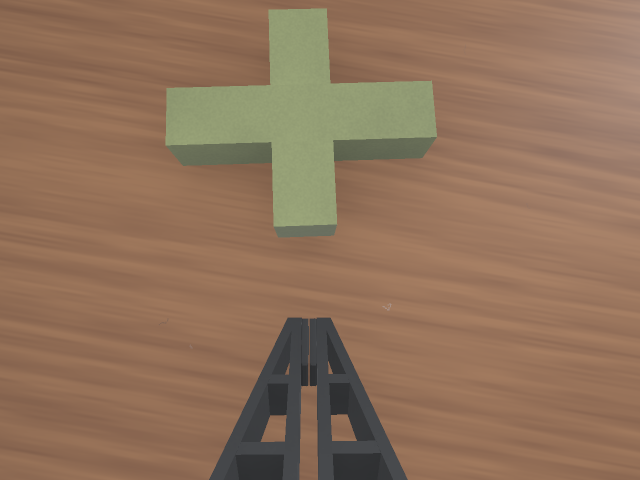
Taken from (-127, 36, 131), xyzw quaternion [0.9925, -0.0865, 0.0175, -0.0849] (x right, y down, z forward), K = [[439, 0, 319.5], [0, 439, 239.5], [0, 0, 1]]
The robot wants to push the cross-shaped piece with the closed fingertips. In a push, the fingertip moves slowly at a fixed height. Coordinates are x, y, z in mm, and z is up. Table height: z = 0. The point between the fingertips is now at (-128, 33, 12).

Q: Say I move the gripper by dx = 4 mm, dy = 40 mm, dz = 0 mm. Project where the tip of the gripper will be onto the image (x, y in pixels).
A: (297, 183)

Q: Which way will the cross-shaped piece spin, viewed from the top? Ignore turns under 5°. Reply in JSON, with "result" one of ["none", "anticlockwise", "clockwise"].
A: {"result": "none"}
